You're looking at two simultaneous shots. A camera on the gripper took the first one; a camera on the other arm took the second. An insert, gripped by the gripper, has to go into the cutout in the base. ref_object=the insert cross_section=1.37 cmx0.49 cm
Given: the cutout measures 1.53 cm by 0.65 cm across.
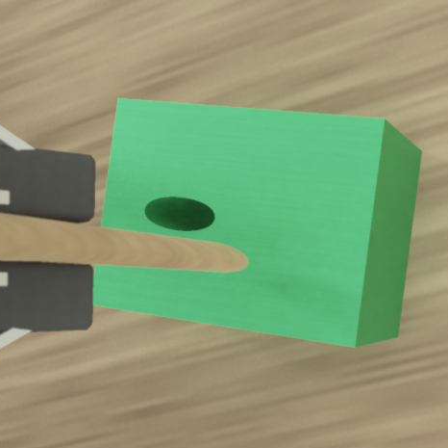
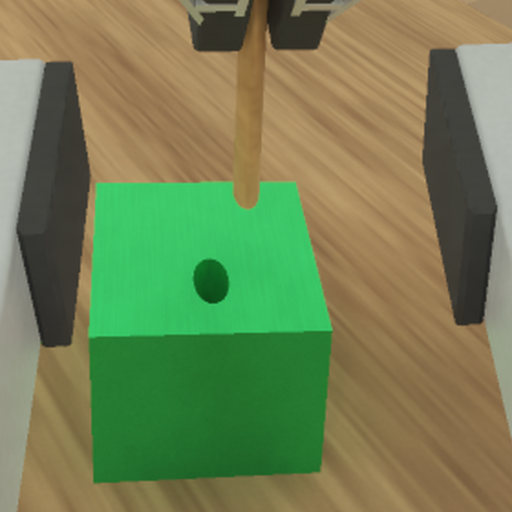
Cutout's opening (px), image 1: [179, 213]
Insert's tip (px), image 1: [212, 256]
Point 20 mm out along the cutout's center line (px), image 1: [116, 201]
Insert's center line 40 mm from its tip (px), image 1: [53, 240]
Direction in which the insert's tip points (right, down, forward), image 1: [0.26, 0.05, 0.97]
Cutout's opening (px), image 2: [211, 280]
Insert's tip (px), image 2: [245, 191]
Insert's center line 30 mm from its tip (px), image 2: [251, 41]
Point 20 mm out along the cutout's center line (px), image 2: [213, 183]
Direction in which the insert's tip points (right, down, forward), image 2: [-0.08, 0.87, 0.48]
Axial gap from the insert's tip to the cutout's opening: 10.8 mm
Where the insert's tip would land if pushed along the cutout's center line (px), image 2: [244, 241]
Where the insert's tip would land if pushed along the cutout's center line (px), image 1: [240, 259]

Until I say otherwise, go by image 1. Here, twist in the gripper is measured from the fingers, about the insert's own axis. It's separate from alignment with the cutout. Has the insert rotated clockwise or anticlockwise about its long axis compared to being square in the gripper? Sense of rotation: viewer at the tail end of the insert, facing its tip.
Clockwise

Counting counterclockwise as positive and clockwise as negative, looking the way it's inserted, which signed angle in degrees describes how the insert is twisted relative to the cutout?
-2°

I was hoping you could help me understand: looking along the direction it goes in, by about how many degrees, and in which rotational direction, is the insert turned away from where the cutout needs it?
2° clockwise

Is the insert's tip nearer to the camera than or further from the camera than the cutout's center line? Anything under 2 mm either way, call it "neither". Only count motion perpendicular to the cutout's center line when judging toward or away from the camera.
Nearer
